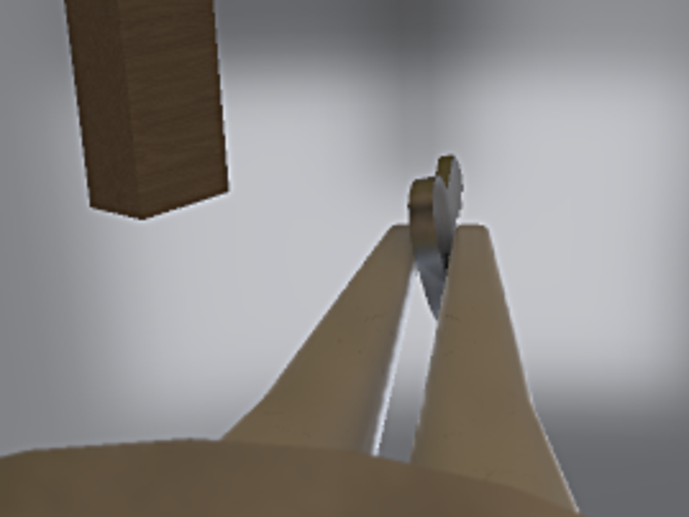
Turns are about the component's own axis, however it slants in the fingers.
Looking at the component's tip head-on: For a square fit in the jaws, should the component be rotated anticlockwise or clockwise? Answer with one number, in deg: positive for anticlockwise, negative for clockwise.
+12
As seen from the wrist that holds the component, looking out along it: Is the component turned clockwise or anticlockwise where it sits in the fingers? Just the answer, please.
anticlockwise
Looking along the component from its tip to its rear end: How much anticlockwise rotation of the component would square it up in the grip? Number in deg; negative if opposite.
+12
